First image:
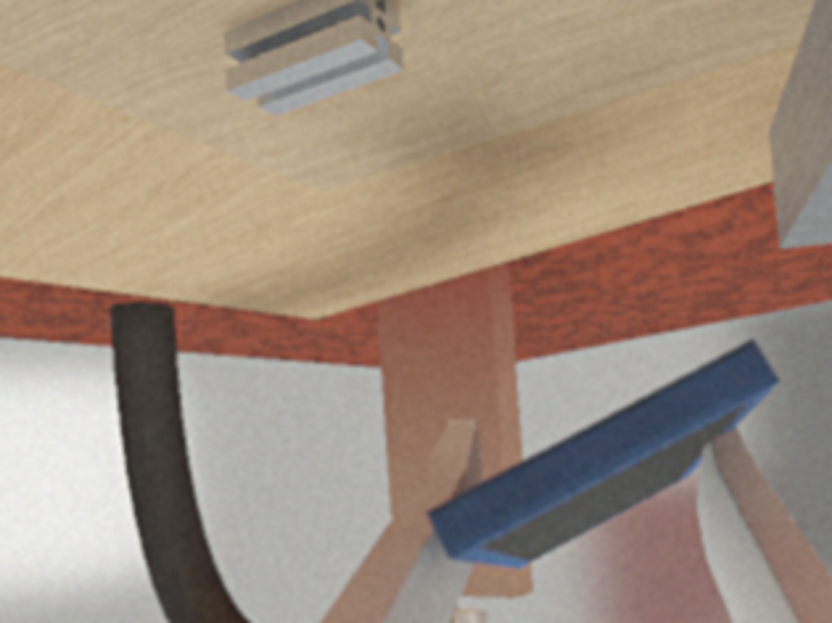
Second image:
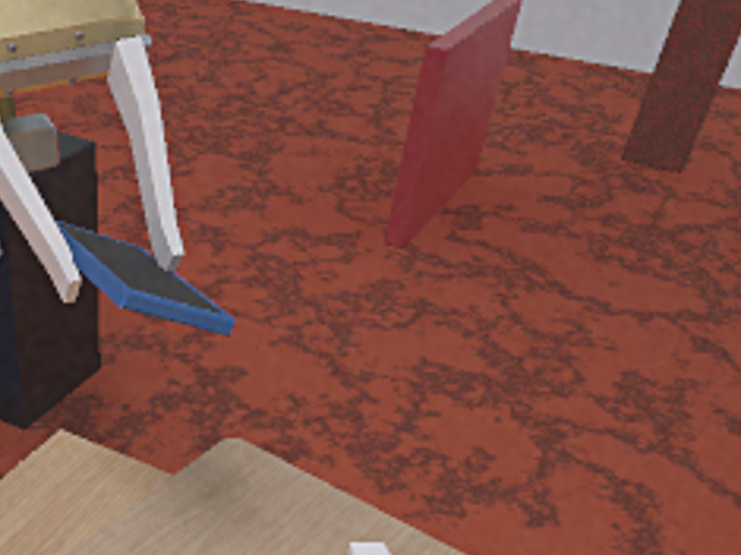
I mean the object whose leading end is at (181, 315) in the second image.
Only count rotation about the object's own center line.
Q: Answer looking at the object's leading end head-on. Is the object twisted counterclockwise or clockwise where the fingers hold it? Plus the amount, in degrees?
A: clockwise, 28 deg

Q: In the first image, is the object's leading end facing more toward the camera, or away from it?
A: away

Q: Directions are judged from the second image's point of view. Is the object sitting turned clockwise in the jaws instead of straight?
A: yes

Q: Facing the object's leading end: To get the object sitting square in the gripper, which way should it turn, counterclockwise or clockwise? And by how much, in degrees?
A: counterclockwise, 28 deg
